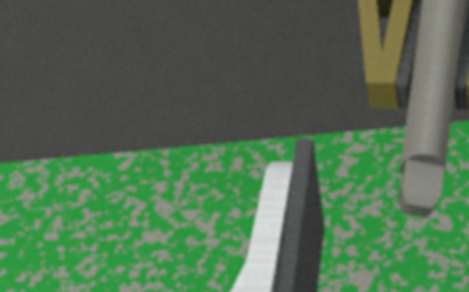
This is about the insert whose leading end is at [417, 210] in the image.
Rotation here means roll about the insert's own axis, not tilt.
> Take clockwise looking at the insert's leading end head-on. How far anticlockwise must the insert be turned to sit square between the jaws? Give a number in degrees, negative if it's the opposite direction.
17
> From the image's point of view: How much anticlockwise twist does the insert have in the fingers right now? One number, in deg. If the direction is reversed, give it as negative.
-17
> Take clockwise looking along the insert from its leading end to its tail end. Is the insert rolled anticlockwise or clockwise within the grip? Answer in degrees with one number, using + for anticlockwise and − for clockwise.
-17
